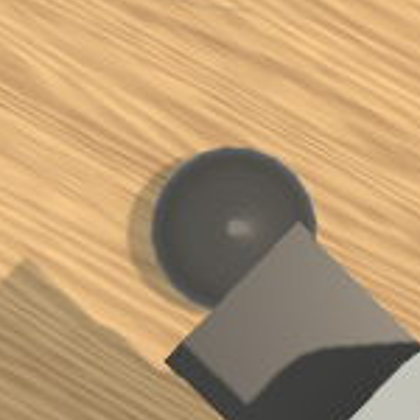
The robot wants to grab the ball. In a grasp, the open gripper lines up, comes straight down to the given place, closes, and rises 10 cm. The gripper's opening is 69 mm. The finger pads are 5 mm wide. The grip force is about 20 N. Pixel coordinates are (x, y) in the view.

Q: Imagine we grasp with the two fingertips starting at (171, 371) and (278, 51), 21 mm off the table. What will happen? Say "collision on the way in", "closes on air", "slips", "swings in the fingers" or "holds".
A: holds
